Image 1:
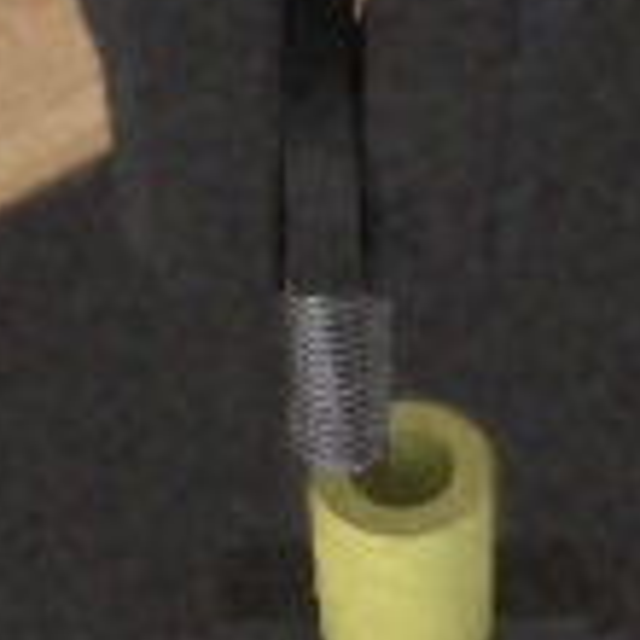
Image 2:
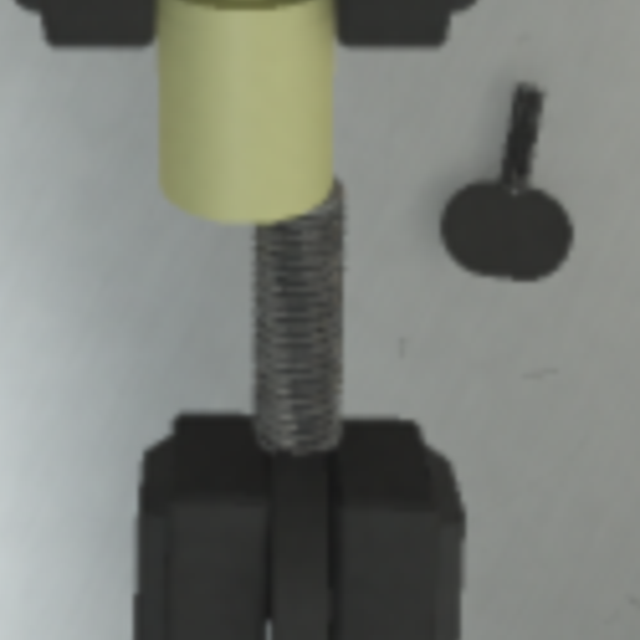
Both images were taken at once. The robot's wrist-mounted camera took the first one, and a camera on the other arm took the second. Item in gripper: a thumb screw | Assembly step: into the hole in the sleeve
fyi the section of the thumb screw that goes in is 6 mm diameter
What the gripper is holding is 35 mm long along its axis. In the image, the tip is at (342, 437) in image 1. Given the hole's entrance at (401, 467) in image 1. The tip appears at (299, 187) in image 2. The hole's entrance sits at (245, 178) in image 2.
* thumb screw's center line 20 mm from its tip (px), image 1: (330, 189)
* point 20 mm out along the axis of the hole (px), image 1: (394, 221)
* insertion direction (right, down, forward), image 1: [0.05, 0.78, 0.63]
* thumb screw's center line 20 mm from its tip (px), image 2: (297, 446)
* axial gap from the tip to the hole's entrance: 1 mm
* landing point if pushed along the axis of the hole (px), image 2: (300, 169)
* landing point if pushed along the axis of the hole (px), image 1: (343, 452)
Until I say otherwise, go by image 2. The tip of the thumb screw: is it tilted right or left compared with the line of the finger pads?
left
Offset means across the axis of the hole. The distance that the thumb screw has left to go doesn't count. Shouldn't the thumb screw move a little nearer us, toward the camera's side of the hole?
Yes
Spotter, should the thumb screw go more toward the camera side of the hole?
Yes
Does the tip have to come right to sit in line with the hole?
no
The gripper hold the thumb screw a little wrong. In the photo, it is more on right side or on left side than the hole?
Right side
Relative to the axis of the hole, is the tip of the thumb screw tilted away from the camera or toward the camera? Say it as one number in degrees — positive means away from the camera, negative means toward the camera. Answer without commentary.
0.0
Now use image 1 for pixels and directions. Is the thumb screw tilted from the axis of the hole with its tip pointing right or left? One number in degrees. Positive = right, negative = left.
0.0
